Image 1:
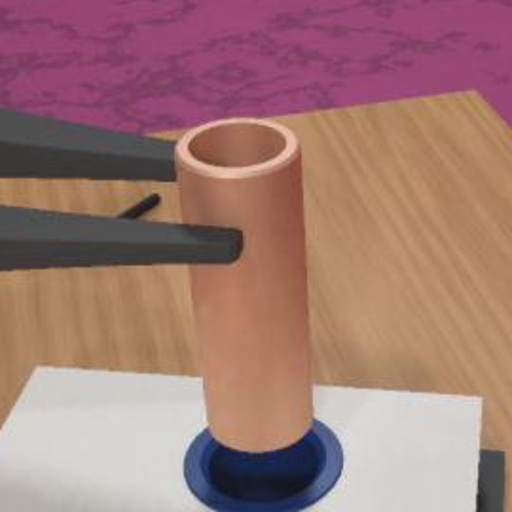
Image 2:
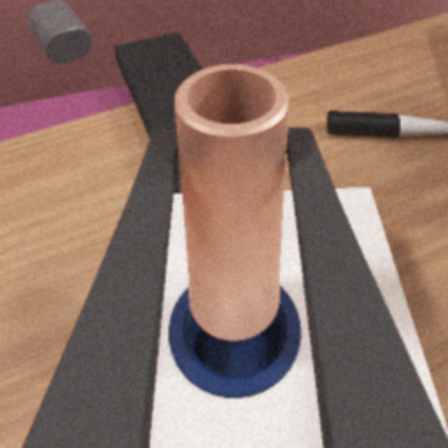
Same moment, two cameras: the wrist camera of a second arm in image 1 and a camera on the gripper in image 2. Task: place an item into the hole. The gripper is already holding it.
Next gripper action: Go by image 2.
It's lined up and straight, so guide it straight in.
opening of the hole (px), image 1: (263, 458)
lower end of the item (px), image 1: (260, 416)
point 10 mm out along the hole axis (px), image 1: (261, 430)
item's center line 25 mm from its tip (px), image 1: (254, 339)
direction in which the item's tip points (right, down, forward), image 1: [0.00, 0.79, 0.61]
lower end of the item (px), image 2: (234, 296)
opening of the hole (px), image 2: (234, 325)
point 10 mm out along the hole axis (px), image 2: (234, 306)
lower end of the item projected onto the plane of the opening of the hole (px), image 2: (234, 324)
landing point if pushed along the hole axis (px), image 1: (264, 458)
